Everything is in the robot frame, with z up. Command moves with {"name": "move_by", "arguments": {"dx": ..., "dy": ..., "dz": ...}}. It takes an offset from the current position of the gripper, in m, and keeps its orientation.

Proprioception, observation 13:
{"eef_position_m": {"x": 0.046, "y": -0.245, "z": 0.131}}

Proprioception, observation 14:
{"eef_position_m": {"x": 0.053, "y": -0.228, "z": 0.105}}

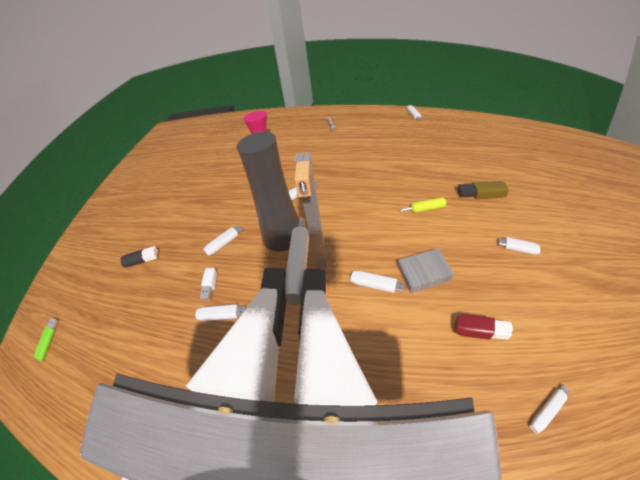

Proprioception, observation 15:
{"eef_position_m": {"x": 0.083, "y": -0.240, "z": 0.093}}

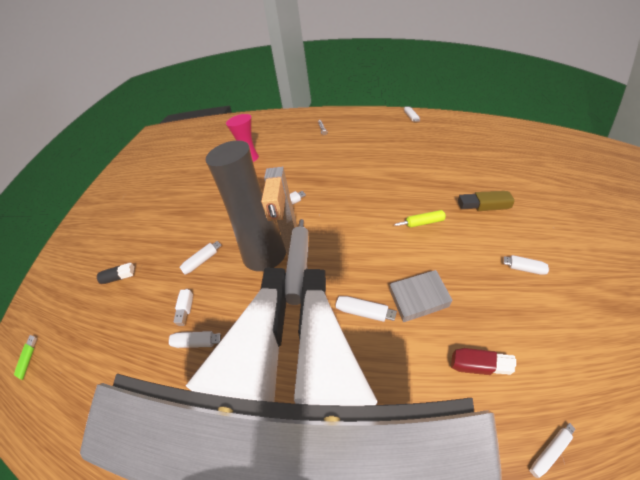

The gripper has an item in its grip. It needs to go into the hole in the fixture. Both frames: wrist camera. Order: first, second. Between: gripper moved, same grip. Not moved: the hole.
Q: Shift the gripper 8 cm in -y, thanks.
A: {"name": "move_by", "arguments": {"dx": 0.000, "dy": -0.080, "dz": 0.000}}

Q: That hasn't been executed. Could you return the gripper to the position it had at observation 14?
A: {"name": "move_by", "arguments": {"dx": -0.030, "dy": 0.012, "dz": 0.012}}
